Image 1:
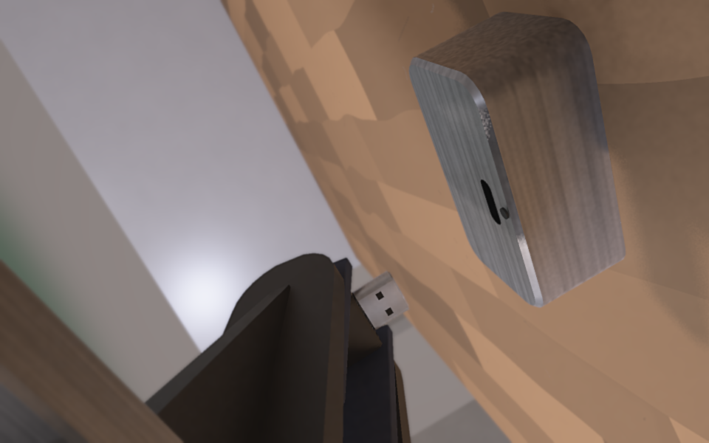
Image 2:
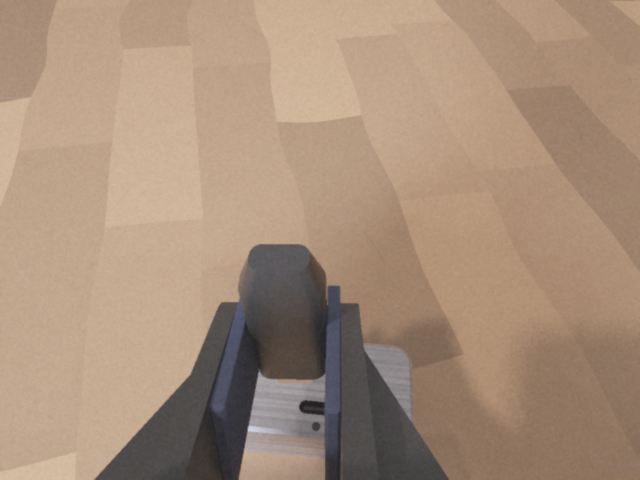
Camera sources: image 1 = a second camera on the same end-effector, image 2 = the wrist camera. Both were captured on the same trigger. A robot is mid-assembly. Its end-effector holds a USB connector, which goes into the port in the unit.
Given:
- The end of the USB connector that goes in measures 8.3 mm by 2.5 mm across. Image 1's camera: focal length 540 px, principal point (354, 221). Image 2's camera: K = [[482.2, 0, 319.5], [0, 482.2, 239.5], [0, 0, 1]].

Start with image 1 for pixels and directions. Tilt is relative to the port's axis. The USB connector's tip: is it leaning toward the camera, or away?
toward

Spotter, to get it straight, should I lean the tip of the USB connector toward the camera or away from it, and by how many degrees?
Away from the camera, 3°

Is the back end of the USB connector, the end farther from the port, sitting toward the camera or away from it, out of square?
Away from it

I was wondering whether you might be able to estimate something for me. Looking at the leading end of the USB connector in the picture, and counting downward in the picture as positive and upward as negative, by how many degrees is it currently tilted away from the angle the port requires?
-2°

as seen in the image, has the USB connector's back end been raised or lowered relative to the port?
it's been lowered.

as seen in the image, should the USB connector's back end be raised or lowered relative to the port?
it should be raised.

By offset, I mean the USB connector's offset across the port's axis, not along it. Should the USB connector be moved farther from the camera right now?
No

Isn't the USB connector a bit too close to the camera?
No

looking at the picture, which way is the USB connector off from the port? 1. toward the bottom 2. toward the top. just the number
1

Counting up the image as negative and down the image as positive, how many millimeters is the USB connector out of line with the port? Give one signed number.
+5.1 mm
